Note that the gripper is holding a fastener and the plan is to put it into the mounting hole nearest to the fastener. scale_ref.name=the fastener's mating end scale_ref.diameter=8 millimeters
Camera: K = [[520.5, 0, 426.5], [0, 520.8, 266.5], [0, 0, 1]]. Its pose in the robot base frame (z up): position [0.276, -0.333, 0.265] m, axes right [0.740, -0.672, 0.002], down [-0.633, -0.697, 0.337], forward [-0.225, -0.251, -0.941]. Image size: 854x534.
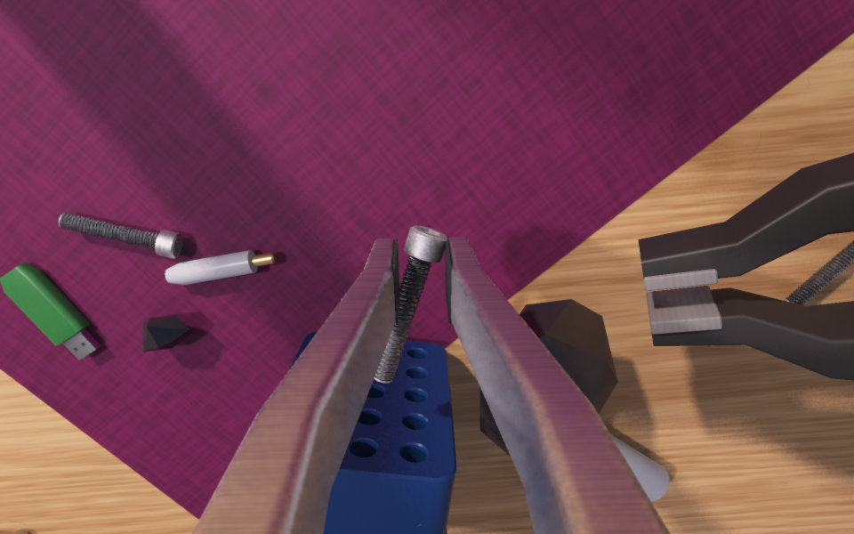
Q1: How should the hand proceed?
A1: Tilt the fastener's tail end 11° to the left and 4° toward the viewer, pivoting on its tip. Shift the fastener 0.4 cm to the left and 0.1 cm toward the viewer. Then push it straight in.
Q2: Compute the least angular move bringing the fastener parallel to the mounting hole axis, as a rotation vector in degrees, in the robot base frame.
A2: [3, -3, 11]
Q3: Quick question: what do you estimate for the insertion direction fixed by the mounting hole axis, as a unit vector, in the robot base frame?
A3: [-0.76, -0.65, 0.00]
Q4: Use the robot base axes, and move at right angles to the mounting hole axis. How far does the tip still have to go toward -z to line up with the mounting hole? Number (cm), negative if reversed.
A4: -0.1
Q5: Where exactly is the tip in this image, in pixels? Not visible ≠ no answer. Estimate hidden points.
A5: (381, 377)
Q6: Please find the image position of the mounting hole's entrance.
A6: (363, 447)
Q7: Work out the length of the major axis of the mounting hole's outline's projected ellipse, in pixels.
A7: 27 px
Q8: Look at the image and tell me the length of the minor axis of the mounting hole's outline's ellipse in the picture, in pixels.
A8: 18 px
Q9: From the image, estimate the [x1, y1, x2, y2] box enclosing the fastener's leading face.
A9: [370, 371, 392, 383]
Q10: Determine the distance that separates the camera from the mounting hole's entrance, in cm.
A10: 19.7 cm
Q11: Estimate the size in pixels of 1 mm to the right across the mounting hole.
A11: 2.8
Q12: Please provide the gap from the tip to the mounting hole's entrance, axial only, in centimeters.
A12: 2.8 cm
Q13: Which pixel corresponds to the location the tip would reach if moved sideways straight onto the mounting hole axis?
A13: (370, 377)
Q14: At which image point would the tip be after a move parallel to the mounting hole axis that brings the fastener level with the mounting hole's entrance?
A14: (374, 446)
